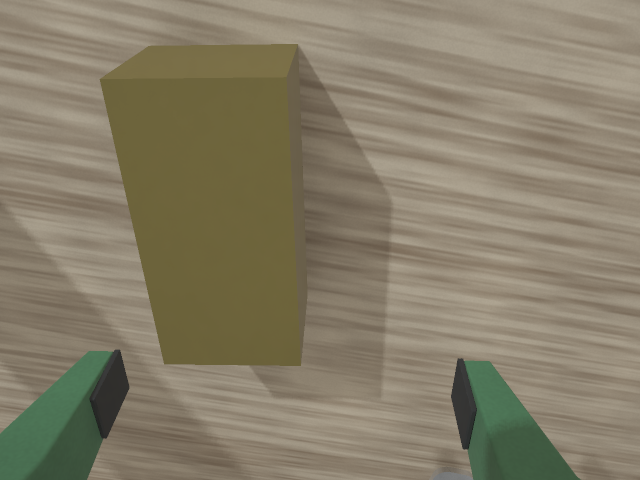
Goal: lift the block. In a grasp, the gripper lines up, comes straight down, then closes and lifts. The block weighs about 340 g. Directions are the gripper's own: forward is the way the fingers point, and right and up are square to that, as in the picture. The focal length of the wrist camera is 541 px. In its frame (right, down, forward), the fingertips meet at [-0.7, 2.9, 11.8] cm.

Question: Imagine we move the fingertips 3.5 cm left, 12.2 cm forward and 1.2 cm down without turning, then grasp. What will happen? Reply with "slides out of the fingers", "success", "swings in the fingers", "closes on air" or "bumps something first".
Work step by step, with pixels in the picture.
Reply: Open fingertips: [148, 180] and [316, 183]
Their height above the table: 1.6 cm
Way in: clear.
The fingers overlap it by 3.6 cm from their tips.
Width at the pads: 5.9 cm
Once gripped, the pads press on it head-on.
Weight: about 340 g
Center of mass: [227, 211], 0.9 cm horizontally from the middle of where it's gripped
The pads can hold that.
Answer: success
